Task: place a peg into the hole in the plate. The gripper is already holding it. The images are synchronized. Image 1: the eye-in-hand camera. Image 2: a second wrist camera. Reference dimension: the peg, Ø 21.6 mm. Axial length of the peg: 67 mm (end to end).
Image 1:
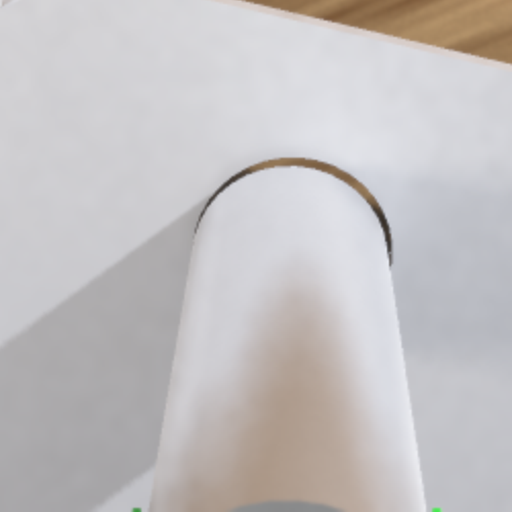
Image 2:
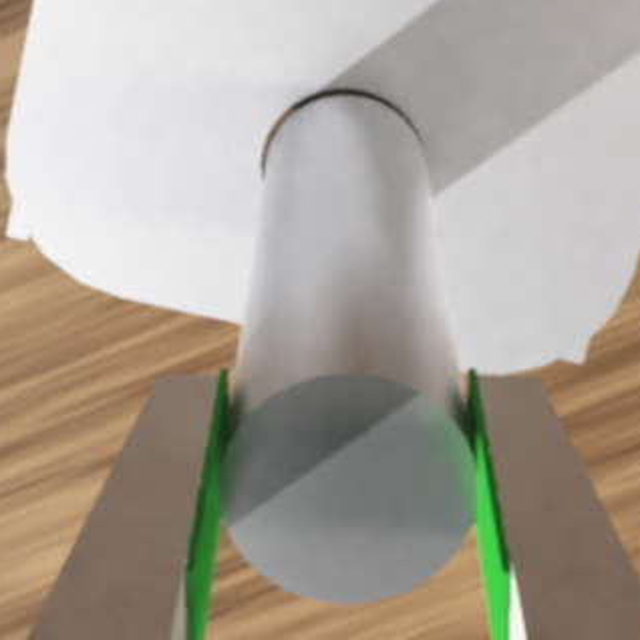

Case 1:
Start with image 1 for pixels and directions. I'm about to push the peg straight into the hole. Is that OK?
Yes. It's lined up and straight, so push it straight in.
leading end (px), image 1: [289, 259]
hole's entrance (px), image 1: [292, 252]
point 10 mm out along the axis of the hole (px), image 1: [293, 289]
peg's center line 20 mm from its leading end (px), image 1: [288, 339]
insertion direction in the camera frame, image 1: [0.00, -0.20, 0.98]
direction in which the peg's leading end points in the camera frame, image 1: [0.01, -0.20, 0.98]
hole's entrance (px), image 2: [343, 166]
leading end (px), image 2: [345, 172]
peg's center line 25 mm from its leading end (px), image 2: [346, 258]
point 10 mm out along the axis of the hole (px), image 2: [343, 197]
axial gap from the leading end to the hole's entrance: 2 mm
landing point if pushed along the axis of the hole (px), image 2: [345, 166]
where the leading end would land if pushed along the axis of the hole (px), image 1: [289, 252]
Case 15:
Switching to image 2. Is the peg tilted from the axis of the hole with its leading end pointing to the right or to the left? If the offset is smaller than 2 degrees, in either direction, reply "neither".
neither
